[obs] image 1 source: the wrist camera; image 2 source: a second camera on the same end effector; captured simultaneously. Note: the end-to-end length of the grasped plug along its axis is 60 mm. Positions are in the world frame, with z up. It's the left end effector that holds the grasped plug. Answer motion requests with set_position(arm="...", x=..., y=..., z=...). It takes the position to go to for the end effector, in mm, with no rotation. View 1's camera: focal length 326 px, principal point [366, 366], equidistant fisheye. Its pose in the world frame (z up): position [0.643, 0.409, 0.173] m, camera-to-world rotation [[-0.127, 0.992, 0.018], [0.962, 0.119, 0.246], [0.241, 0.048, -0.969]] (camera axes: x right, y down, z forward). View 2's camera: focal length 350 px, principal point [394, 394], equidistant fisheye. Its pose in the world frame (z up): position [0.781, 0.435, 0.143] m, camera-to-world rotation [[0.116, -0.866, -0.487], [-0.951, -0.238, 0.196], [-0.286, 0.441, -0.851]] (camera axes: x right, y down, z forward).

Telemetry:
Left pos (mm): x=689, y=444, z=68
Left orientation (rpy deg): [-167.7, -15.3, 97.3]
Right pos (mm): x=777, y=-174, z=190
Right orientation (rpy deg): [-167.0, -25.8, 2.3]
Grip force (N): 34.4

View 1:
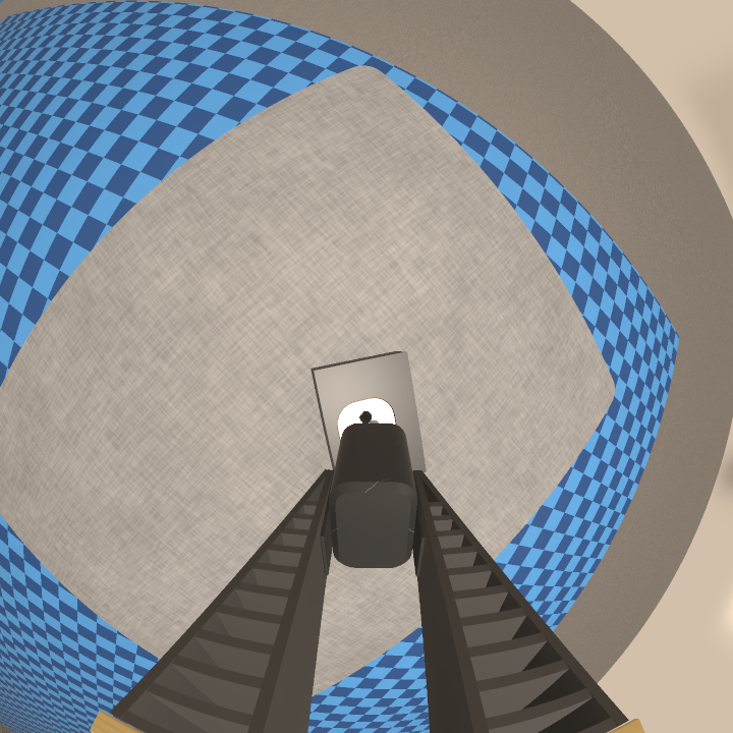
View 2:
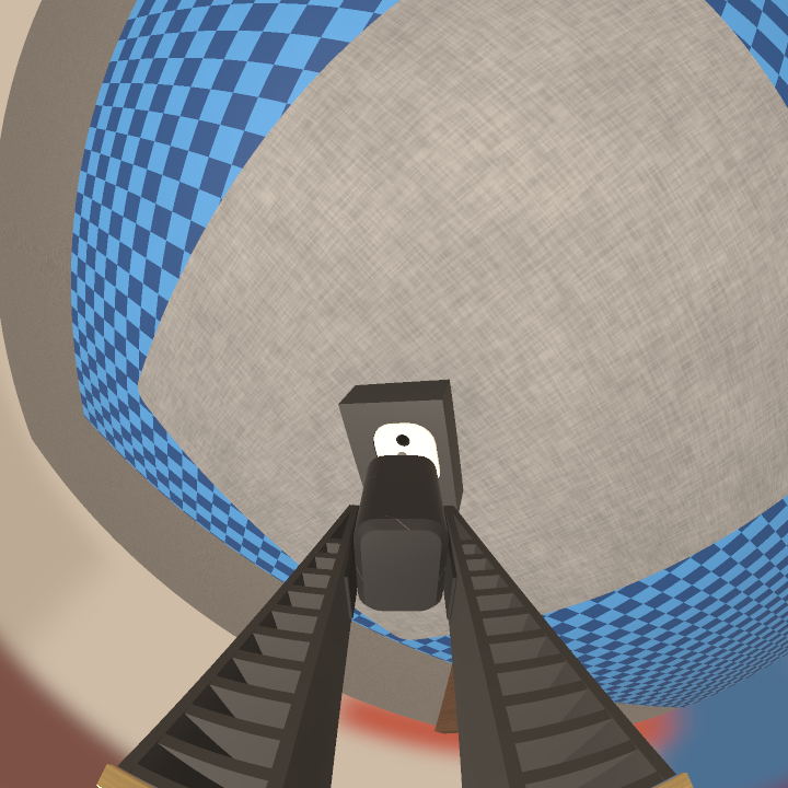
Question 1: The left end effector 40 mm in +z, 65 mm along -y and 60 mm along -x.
set_position(arm="left", x=629, y=379, z=108)
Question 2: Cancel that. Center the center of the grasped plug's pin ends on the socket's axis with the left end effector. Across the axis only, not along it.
set_position(arm="left", x=689, y=445, z=68)
